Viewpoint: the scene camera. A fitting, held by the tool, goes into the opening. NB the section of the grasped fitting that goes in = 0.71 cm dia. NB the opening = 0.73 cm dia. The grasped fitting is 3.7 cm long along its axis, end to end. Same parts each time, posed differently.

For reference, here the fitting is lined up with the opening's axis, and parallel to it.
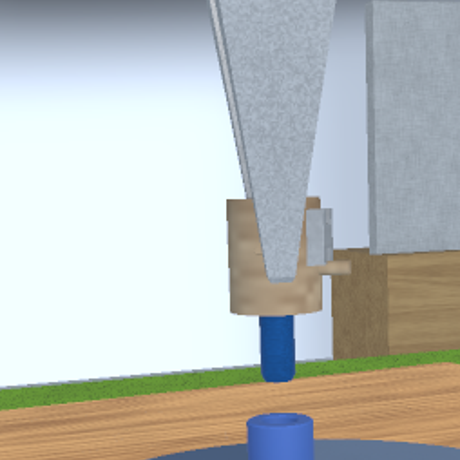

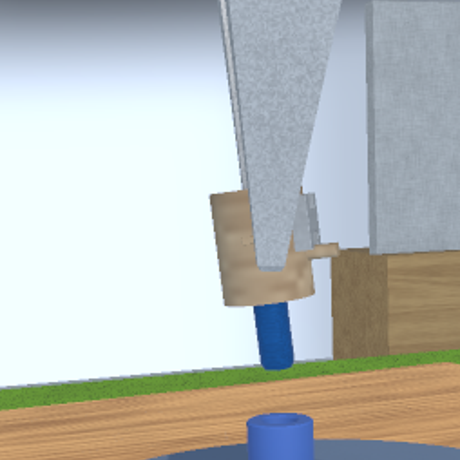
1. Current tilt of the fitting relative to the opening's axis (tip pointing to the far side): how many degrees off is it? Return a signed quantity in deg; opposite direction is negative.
0
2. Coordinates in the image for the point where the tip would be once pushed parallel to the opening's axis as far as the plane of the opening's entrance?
[279, 417]
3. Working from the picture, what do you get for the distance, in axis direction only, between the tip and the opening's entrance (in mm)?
10.4 mm

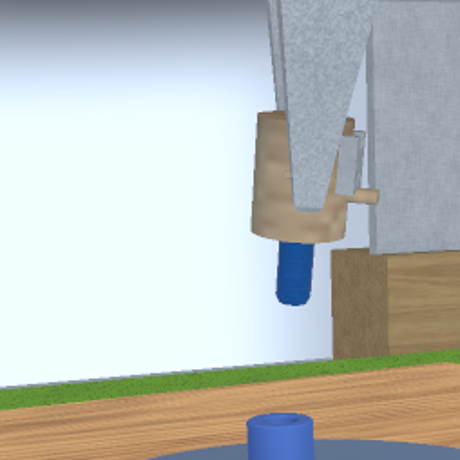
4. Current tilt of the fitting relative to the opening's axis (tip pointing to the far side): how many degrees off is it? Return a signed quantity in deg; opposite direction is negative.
10
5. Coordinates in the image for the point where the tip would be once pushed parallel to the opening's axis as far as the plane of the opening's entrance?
[296, 418]
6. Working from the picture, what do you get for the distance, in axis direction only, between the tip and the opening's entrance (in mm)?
24.1 mm

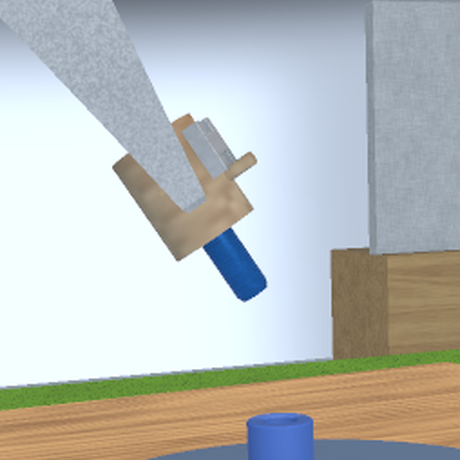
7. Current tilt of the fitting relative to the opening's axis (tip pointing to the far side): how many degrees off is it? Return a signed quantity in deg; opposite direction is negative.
2
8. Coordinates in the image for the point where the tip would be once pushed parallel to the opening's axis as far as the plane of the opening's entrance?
[260, 420]
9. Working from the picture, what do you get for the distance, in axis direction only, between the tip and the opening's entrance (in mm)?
26.0 mm

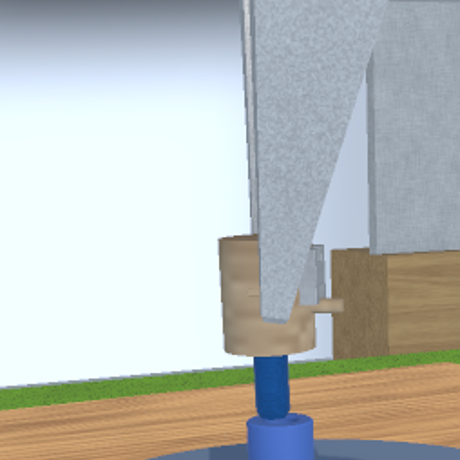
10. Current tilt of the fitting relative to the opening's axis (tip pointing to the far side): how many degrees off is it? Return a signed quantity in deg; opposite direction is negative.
2
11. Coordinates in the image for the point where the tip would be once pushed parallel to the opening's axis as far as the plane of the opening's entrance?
[273, 419]
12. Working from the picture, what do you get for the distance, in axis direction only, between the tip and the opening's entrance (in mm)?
0.7 mm

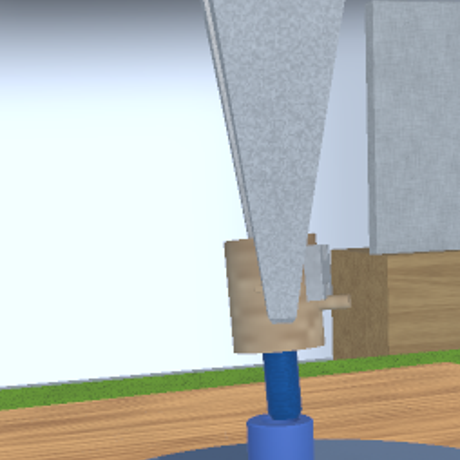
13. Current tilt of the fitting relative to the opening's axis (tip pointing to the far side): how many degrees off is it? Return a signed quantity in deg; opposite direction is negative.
-4
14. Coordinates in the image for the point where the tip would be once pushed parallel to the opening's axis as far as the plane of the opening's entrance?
[285, 419]
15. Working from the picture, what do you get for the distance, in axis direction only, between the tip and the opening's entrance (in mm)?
0.4 mm
